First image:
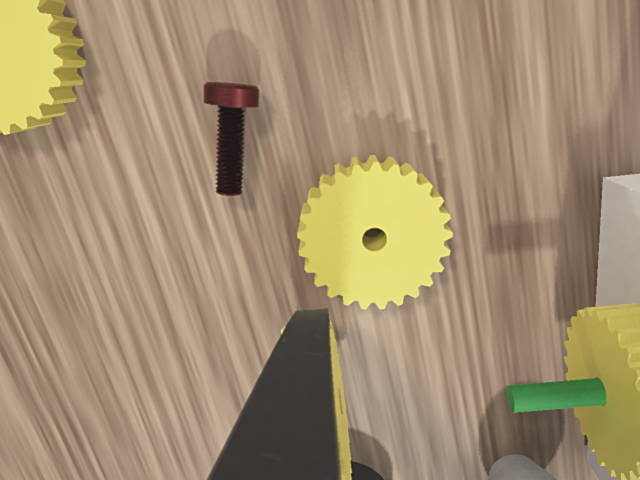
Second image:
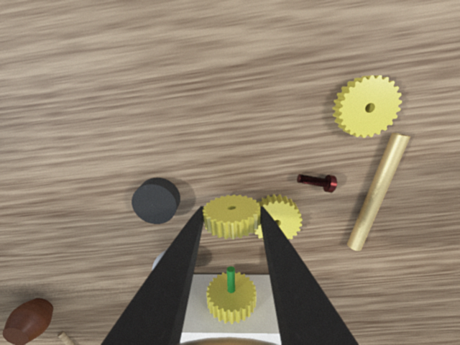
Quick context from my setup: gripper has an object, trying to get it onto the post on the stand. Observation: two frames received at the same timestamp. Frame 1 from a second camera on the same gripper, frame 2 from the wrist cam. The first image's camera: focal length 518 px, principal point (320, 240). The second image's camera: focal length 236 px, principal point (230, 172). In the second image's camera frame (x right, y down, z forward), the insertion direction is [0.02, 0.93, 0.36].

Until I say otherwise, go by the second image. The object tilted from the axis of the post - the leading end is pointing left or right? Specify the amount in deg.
2° right
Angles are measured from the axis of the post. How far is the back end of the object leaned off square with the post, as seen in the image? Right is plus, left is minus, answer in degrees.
-2°
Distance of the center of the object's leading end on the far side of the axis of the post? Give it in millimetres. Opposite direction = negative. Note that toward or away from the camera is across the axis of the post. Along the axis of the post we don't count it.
2.0
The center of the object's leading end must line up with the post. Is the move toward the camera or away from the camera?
Toward
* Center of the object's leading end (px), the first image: (340, 401)
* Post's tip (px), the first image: (510, 398)
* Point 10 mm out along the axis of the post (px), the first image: (472, 402)
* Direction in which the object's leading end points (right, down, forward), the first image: [0.99, -0.14, -0.07]
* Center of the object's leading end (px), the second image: (232, 222)
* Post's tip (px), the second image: (230, 269)
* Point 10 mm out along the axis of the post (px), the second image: (230, 259)
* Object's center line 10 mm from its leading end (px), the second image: (231, 211)
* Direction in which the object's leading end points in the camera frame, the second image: [0.06, 0.93, 0.36]
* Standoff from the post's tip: 45.8 mm
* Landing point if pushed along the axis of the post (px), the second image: (233, 267)
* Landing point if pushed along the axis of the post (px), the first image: (507, 387)
